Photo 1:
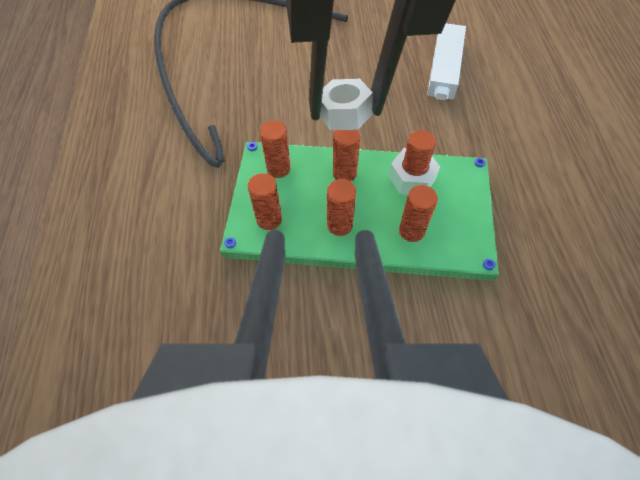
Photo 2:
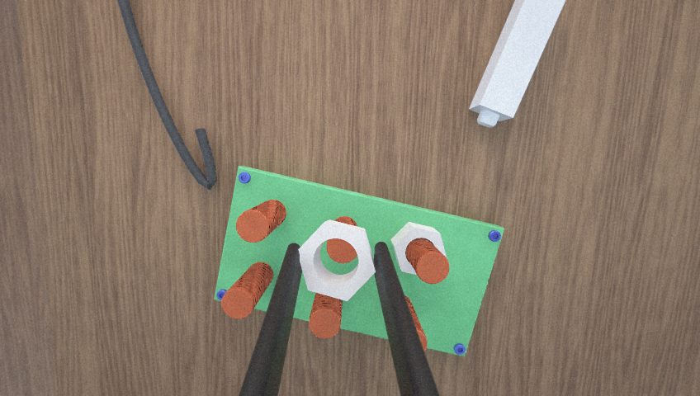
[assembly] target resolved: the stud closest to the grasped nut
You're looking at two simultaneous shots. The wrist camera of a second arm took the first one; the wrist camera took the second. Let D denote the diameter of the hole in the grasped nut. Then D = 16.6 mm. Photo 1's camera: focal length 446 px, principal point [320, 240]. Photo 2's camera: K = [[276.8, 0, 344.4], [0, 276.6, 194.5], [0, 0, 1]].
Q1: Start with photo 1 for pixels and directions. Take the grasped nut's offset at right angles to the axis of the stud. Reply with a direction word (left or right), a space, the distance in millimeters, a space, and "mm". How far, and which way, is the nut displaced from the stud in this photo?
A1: left 1.1 mm

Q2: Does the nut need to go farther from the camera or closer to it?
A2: Closer to the camera, by 1.5 mm.

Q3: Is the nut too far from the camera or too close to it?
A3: Too far from the camera, by 1.5 mm.

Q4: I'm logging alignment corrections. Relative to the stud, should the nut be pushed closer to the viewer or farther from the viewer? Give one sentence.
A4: It should be pushed closer to the viewer.

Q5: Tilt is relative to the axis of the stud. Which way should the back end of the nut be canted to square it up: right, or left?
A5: It should be canted right.

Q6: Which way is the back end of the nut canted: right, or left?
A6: It's canted left.

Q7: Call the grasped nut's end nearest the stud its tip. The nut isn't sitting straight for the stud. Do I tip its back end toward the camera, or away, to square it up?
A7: Toward

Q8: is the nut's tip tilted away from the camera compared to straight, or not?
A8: no

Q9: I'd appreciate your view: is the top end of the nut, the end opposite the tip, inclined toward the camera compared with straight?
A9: No
